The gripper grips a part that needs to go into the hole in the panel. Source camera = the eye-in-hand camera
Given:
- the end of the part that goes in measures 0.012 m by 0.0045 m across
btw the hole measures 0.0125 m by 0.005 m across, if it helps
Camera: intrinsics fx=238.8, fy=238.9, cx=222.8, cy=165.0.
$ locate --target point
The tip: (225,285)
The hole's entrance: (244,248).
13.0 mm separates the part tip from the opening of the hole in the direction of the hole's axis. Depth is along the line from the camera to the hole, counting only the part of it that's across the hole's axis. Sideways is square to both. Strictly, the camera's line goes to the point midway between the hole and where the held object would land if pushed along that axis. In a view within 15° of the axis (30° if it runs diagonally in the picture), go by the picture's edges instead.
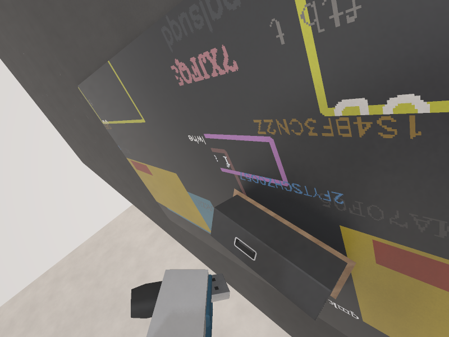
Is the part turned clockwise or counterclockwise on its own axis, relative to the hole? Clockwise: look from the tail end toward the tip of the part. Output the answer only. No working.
counterclockwise

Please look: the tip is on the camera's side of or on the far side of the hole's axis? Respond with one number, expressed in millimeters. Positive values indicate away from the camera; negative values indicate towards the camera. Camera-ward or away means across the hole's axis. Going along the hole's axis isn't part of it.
+13.4

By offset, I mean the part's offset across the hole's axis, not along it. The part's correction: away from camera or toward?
Toward the camera.

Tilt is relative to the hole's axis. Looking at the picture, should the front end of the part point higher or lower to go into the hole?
higher

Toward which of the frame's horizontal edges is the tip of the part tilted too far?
Toward the bottom edge

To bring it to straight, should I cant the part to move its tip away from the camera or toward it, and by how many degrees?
Tip away from the camera, 11°
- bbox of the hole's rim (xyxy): [234, 237, 255, 259]
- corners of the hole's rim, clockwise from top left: (236,237), (255,252), (253,259), (234,244)
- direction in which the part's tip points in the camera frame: [0.95, -0.01, 0.32]
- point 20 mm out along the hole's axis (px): (217,271)
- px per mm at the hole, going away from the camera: 1.2
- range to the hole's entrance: 12.8 cm
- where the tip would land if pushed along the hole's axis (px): (242,270)
